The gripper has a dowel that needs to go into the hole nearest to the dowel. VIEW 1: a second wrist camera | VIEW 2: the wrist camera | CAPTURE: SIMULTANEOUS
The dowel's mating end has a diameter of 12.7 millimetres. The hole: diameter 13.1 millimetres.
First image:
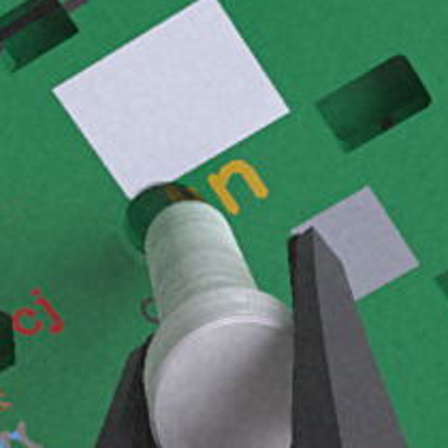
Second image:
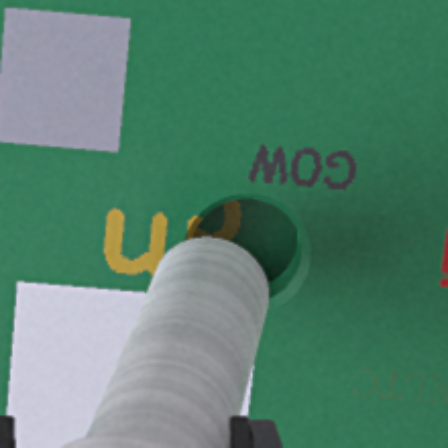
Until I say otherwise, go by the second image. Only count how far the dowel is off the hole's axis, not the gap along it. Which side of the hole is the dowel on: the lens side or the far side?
the lens side
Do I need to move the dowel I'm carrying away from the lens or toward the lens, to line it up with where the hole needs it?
I need to move it away from the lens.
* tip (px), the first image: (188, 244)
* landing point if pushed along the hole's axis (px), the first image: (191, 210)
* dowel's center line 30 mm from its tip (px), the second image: (159, 443)
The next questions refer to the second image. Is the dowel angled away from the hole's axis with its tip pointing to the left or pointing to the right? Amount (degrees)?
right, 12.5°
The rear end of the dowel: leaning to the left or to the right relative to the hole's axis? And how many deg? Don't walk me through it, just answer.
left, 12.5°
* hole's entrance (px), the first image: (165, 225)
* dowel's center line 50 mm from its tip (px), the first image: (238, 398)
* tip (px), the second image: (211, 291)
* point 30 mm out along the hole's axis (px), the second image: (271, 376)
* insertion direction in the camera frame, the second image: [0.00, -0.20, 0.98]
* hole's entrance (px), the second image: (246, 255)
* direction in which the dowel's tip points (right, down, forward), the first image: [-0.14, -0.05, 0.99]
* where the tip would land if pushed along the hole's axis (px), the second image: (205, 252)
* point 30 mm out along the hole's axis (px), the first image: (153, 333)
